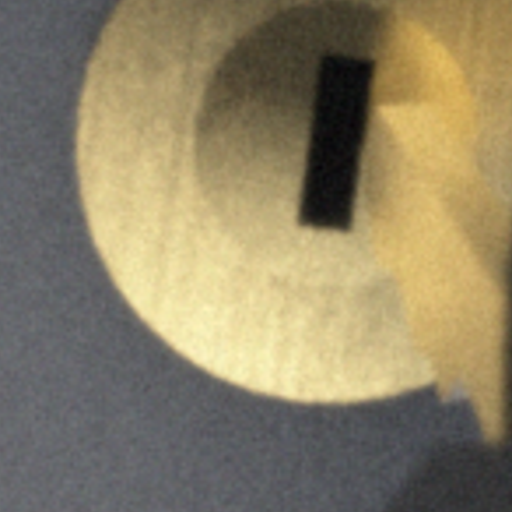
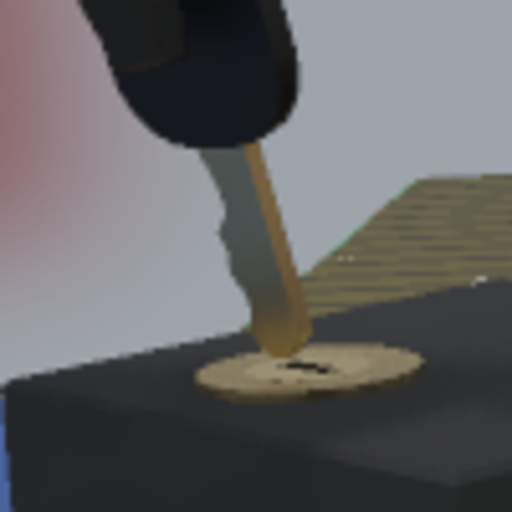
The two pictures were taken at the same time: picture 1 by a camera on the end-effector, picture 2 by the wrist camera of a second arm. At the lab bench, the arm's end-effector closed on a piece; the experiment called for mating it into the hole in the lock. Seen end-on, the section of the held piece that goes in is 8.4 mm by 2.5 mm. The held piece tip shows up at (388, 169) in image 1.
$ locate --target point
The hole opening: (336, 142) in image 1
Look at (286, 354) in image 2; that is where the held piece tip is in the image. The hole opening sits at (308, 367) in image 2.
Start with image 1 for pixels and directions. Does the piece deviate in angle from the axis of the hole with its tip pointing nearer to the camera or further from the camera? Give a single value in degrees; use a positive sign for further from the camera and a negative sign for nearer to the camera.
-1
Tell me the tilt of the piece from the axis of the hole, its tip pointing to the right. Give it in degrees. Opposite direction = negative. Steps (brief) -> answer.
Tip at (388, 169)
10 mm back along its center line: (438, 249)
If it were straight, that would be at (384, 244)
The difference has a component of 54.7 px to the right
At about 22.34 px/mm, that's 54.7 / 22.34 = 2.4 mm
Its rear end leans asin(2.4 / 10) = 14° that way, so its tip points to the left
Answer: -14
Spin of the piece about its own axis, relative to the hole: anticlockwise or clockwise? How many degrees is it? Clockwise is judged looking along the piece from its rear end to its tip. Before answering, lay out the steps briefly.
Across its tip, its midline runs from (364, 171) to (412, 166)
Matched to the hole, that would run from (364, 168) to (412, 170)
So it's rolled about 8° anticlockwise
Answer: anticlockwise, 8°
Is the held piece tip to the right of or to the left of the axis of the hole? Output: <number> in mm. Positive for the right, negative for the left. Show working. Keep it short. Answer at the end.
Tip at (388, 169), hole at (336, 142)
Gap along the axis ≈ 2.0 mm
Pushed straight in, it lands at (389, 156)
Its miss has a component of 54.0 px to the right
Scale that way ≈ 19.76 px/mm
Offset = 54.0 / 19.76 = 2.7 mm
Answer: 2.7
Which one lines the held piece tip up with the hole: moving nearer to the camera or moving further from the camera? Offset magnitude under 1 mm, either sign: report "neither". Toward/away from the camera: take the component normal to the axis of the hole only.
neither
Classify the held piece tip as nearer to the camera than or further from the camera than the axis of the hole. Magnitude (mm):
further, 0.4 mm
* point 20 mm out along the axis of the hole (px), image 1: (314, 302)
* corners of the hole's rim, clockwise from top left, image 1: (320, 52), (376, 59), (351, 233), (295, 226)
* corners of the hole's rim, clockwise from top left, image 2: (275, 365), (294, 361), (342, 369), (322, 374)
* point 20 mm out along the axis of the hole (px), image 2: (295, 195)
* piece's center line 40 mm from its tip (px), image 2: (190, 26)
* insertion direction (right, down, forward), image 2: [0.08, 0.99, 0.12]
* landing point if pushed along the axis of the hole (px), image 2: (288, 371)
